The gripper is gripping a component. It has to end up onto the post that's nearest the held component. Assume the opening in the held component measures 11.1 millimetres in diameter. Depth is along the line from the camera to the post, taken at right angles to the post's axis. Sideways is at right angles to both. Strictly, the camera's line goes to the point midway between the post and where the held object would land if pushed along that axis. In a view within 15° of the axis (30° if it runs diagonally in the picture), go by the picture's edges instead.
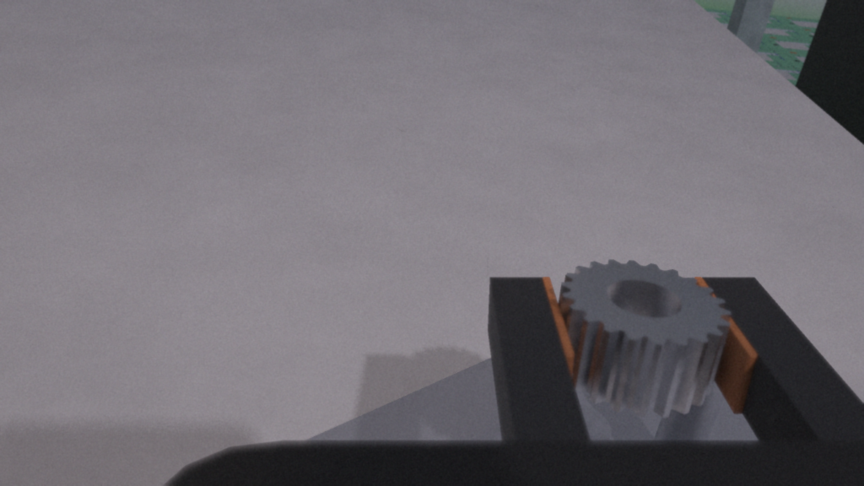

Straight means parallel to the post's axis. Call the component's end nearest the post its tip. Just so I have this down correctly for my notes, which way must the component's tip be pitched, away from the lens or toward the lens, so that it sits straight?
Away
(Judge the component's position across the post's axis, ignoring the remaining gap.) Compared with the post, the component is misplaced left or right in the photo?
Right
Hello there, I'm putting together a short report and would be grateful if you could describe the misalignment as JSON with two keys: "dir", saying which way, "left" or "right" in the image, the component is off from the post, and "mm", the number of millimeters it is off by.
{"dir": "right", "mm": 4.8}
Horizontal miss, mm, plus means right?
4.8 mm
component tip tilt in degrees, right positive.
3
